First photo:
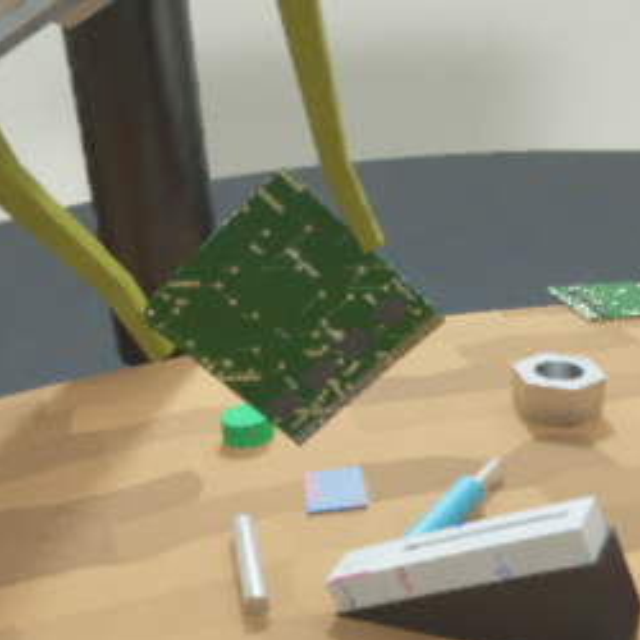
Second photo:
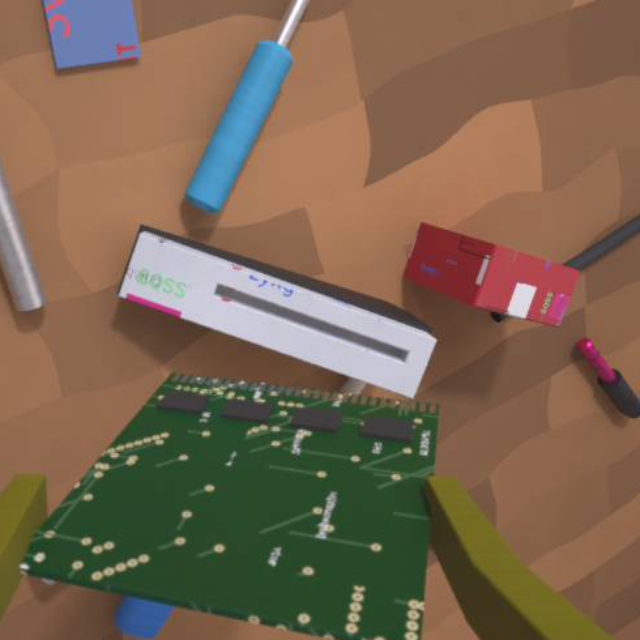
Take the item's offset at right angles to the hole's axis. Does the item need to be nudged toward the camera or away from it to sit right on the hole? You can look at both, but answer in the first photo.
Away from it
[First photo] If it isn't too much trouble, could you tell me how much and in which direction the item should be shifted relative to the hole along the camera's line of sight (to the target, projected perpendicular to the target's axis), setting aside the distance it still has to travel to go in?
1.1 mm away from the camera
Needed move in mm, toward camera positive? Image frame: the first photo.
-1.1 mm
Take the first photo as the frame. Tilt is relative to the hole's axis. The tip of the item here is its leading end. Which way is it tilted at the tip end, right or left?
right
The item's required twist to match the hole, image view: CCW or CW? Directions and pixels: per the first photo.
CW
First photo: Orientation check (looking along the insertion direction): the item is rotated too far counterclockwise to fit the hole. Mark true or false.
True
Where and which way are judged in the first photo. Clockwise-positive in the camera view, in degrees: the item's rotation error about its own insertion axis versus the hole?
-19.4°
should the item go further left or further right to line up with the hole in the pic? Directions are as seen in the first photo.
further right
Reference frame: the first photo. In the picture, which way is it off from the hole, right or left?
left
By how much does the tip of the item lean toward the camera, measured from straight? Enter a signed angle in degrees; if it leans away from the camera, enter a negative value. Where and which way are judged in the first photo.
-8.4°
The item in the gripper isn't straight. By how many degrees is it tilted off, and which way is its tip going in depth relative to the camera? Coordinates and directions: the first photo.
8.4°, tip away from the camera
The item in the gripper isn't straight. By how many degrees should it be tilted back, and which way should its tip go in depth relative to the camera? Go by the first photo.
8.4°, tip toward the camera
